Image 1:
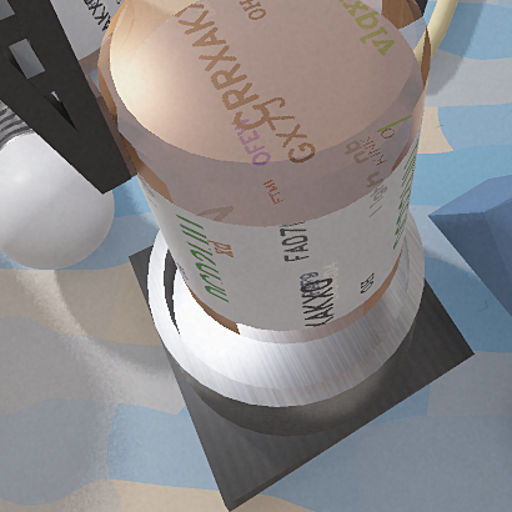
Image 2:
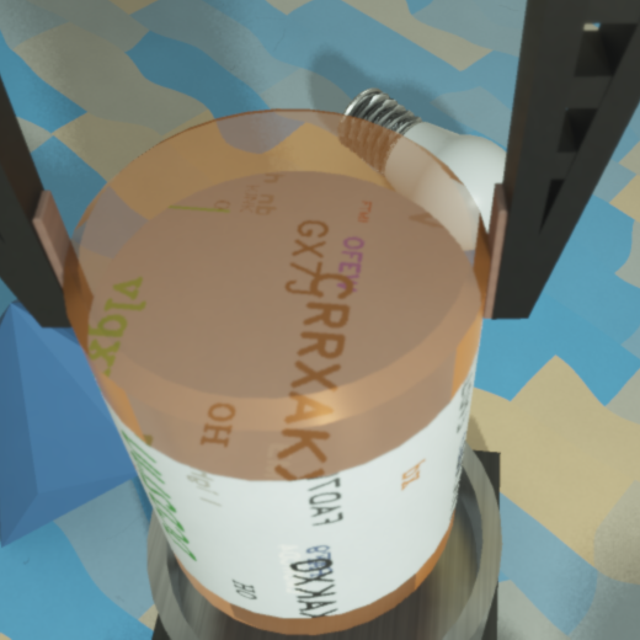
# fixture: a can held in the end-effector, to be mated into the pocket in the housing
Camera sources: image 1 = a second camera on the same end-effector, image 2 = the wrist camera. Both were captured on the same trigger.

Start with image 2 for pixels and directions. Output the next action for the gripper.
It's lined up and straight, so push it straight in.
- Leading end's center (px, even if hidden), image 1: (291, 234)
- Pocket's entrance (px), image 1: (287, 259)
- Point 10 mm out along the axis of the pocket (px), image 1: (283, 237)
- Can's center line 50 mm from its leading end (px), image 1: (269, 68)
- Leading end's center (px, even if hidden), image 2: (312, 495)
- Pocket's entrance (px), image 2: (325, 527)
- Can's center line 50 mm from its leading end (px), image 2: (283, 279)
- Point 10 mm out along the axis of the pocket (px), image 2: (321, 499)
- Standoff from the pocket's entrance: 10.4 mm
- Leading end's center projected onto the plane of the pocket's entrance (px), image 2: (316, 524)
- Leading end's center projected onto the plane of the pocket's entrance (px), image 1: (294, 257)
